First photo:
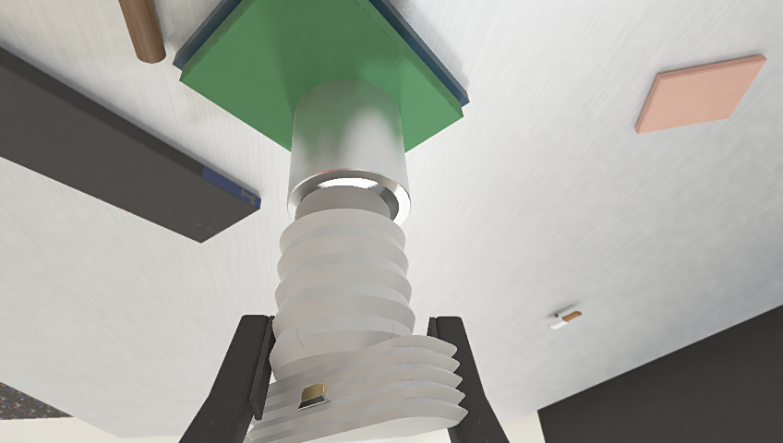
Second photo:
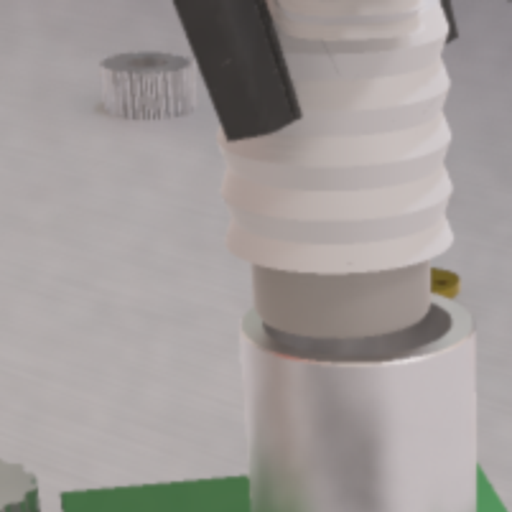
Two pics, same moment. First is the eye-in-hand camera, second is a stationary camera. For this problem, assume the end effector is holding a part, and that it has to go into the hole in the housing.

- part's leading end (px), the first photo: [343, 214]
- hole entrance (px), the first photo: [349, 210]
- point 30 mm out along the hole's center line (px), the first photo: [351, 296]
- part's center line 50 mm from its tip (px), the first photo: [346, 377]
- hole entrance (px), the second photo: [357, 321]
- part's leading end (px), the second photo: [343, 310]
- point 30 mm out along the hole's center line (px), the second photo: [351, 142]
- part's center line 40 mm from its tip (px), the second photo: [330, 62]
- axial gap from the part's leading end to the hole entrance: 2 mm
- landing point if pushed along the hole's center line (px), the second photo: [343, 324]
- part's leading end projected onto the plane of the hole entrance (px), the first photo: [342, 207]
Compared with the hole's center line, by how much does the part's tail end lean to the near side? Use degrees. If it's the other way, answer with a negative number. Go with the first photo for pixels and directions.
1
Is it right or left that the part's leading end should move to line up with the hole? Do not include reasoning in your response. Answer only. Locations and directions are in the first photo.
right
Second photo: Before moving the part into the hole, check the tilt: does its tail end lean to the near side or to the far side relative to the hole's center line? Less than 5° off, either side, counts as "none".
none
